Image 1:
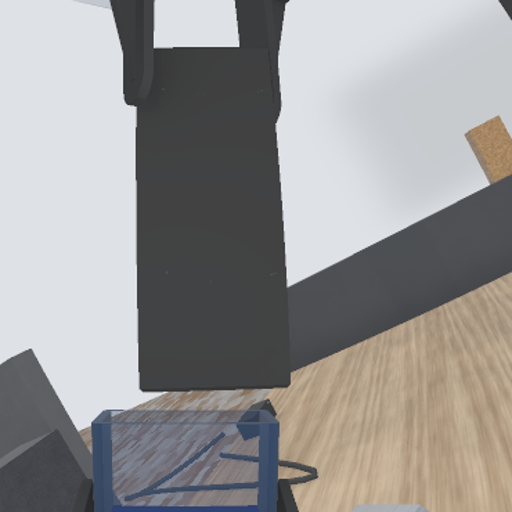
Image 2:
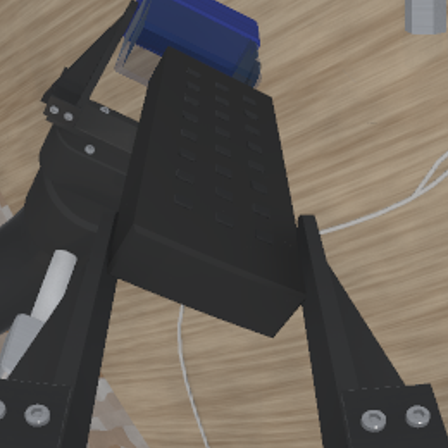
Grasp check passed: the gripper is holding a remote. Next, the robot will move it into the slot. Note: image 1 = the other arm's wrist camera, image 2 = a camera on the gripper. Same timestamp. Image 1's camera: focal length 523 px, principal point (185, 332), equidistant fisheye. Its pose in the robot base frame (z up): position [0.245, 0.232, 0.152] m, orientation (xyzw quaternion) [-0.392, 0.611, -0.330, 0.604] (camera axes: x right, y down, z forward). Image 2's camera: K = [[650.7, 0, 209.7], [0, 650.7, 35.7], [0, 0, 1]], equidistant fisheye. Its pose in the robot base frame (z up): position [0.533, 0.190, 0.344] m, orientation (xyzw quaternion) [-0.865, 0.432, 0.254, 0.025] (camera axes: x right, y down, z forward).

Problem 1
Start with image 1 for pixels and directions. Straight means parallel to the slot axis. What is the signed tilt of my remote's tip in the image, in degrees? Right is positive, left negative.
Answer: 1.6°
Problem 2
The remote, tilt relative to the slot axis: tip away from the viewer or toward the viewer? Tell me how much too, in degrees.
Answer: toward, 4.0°
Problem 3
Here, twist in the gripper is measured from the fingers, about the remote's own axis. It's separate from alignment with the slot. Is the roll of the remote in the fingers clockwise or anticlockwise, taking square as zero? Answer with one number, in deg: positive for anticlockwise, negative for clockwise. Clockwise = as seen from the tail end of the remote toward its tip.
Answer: -27.3
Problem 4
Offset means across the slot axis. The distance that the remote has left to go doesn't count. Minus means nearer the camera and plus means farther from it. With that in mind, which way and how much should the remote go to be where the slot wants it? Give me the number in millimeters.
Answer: -3.2 mm
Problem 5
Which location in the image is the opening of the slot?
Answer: (185, 416)
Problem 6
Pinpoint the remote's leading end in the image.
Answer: (214, 389)
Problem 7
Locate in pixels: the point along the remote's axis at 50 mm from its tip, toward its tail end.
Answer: (209, 235)
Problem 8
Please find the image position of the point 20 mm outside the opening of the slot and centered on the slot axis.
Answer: (185, 353)
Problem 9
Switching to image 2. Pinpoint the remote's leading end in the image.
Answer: (210, 87)
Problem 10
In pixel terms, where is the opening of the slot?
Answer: (187, 74)
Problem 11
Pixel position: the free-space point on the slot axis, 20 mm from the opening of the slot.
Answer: (185, 98)
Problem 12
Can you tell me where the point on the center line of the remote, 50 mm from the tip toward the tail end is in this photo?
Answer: (209, 149)
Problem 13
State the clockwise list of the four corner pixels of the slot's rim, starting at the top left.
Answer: (143, 27), (253, 80), (229, 118), (122, 67)
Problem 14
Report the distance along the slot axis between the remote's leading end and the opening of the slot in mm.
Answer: 8.3 mm
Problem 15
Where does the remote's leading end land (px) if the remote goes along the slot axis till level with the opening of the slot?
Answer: (211, 78)
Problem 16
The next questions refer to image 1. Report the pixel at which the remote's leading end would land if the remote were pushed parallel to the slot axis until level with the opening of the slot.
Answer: (214, 415)
